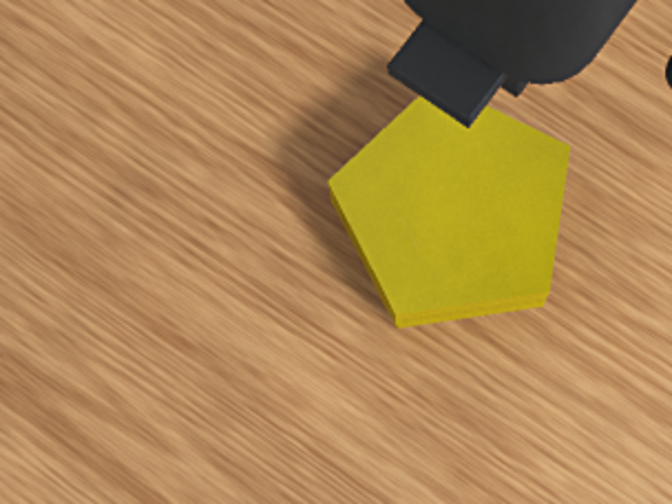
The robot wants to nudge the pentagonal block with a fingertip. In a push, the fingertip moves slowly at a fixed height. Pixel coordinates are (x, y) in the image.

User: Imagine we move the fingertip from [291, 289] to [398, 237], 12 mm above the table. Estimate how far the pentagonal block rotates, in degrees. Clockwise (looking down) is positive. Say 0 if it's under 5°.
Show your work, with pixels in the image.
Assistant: In the image, it goes mostly right.
The center of mass is at [454, 211].
The push's line passes through the center of mass.
Pushing right, through the center of mass, slides it with almost no turn.
Answer: 0
